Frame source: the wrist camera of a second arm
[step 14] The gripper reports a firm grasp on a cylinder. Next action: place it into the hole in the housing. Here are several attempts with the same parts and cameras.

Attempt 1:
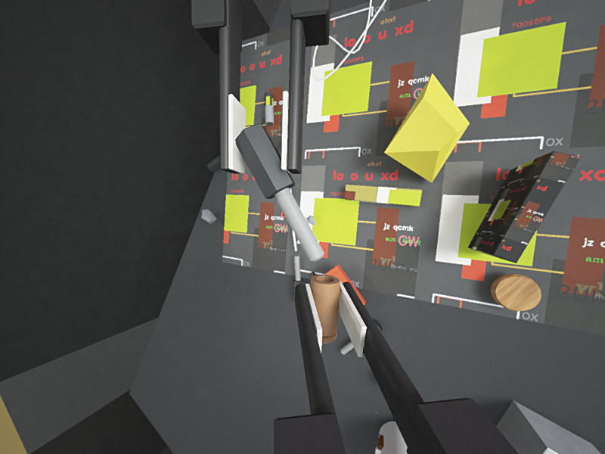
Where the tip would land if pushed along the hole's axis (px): [316, 278]
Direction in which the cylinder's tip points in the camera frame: [0.48, 0.87, 0.06]

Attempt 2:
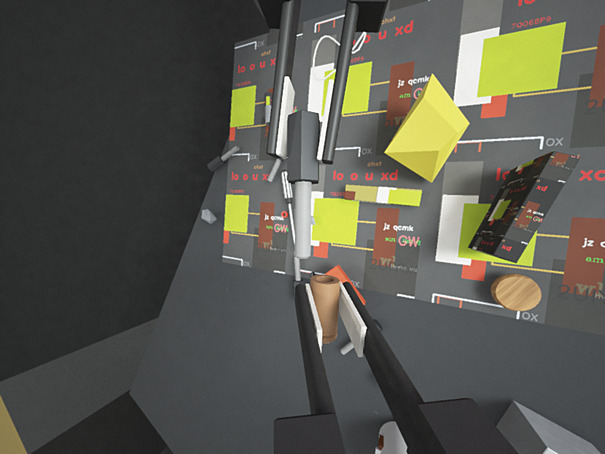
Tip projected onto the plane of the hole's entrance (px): [301, 277]
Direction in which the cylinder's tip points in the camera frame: [-0.01, 1.00, 0.07]

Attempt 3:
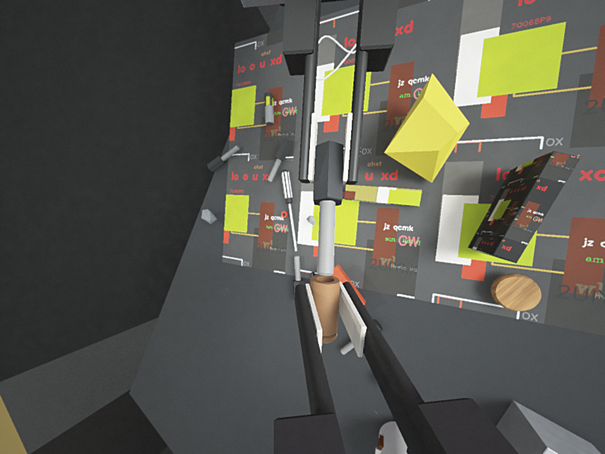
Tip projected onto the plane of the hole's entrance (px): [324, 280]
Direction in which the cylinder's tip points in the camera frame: [-0.06, 0.98, -0.18]

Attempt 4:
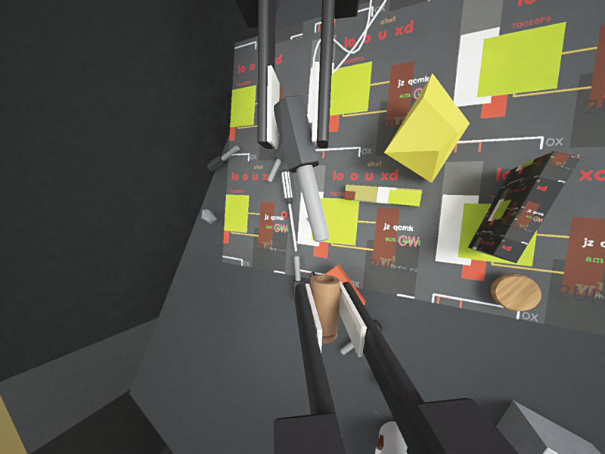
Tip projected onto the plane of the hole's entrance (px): [320, 277]
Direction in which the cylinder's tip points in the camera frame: [0.24, 0.97, 0.05]

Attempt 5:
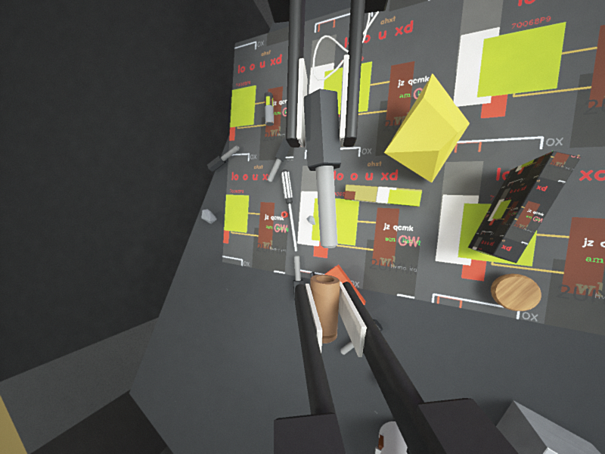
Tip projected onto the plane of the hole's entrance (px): [327, 281]
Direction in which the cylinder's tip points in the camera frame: [0.07, 1.00, 0.07]

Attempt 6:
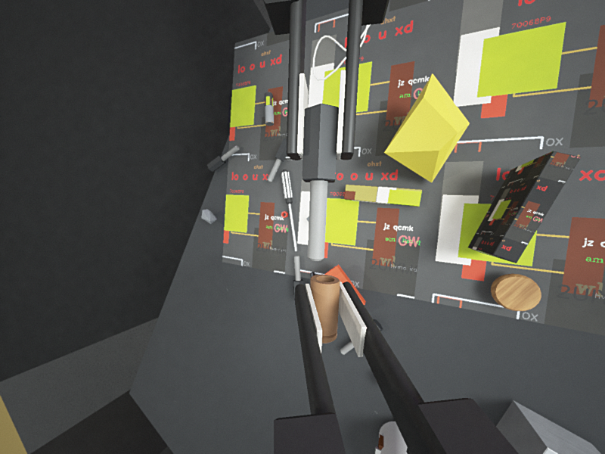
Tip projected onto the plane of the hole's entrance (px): [314, 279]
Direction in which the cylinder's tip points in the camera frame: [-0.03, 0.99, 0.11]

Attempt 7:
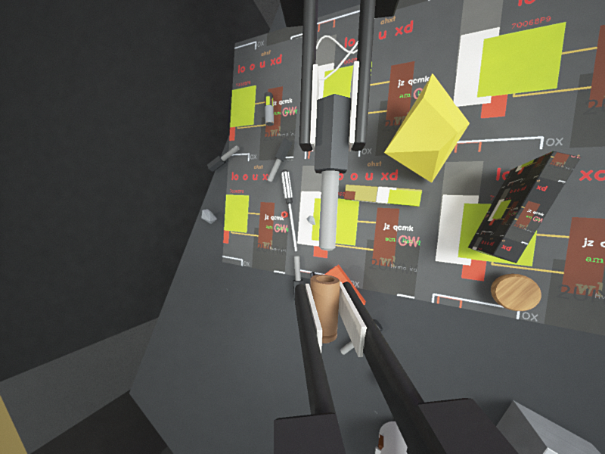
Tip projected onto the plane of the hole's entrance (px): [325, 278]
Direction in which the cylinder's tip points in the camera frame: [-0.03, 0.99, 0.11]

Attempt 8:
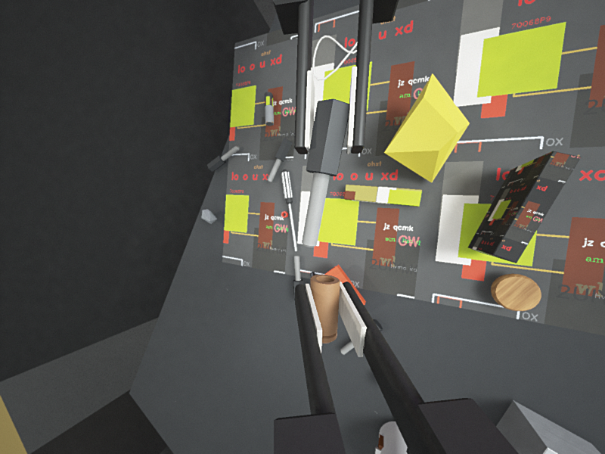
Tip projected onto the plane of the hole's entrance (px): [307, 273]
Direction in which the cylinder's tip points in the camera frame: [-0.16, 0.96, 0.22]
